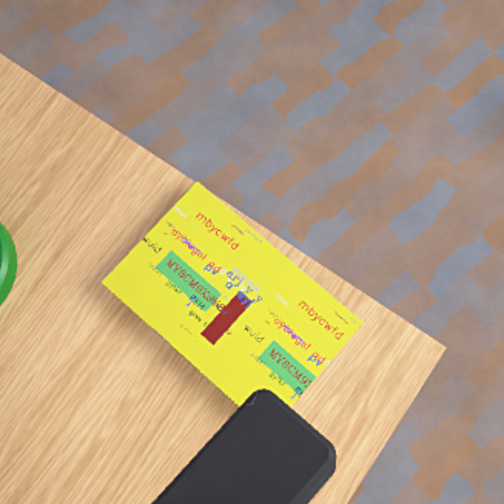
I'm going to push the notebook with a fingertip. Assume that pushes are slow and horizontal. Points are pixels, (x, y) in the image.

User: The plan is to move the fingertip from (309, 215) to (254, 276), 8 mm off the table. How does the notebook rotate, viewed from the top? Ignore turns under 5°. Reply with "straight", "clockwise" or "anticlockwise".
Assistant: straight
